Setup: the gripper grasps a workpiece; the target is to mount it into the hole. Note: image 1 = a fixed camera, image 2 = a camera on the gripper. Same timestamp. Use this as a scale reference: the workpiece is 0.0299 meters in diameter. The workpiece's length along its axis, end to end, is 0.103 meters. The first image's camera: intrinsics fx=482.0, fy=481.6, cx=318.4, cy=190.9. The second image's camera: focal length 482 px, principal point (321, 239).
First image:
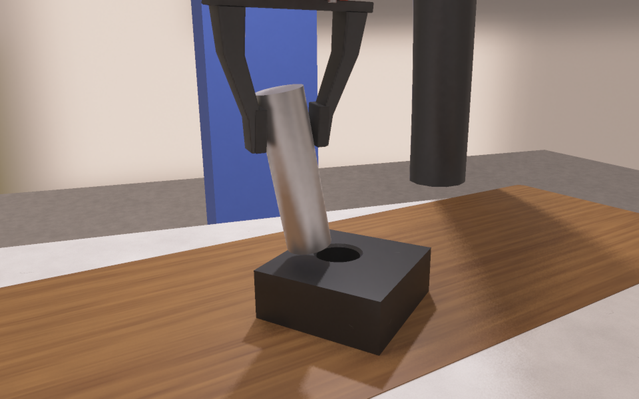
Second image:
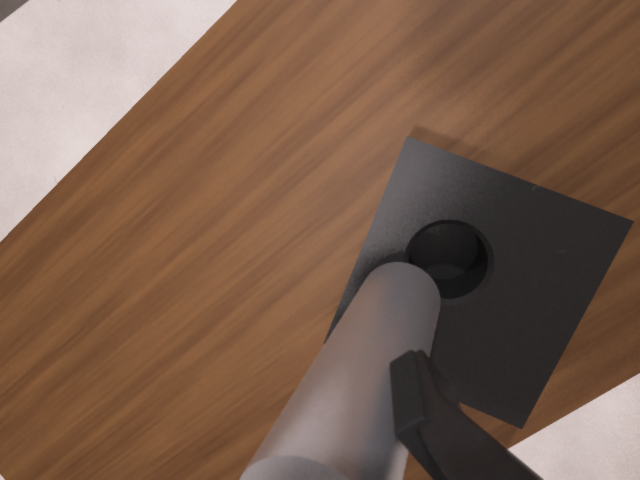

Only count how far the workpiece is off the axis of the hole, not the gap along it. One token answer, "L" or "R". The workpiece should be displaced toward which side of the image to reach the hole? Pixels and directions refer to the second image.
R
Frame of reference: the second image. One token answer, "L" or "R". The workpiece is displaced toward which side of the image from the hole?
L
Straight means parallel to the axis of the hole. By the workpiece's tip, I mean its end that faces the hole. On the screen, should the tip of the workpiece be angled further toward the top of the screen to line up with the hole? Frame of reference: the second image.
No
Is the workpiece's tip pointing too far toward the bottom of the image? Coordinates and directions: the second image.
No
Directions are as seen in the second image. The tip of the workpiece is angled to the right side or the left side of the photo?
It is angled to the right side.
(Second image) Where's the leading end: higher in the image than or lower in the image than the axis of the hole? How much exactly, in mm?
Lower, 12.5 mm
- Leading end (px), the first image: (309, 243)
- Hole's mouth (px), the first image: (338, 252)
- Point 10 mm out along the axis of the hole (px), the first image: (338, 238)
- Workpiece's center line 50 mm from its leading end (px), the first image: (295, 173)
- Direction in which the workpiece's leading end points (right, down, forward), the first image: [0.17, 0.92, 0.35]
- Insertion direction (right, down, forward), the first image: [0.01, 0.97, 0.26]
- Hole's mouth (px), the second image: (448, 263)
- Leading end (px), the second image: (400, 299)
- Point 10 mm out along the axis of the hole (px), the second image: (450, 269)
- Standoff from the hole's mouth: 10.3 mm
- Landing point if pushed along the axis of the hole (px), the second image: (400, 291)
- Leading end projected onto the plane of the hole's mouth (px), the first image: (309, 258)
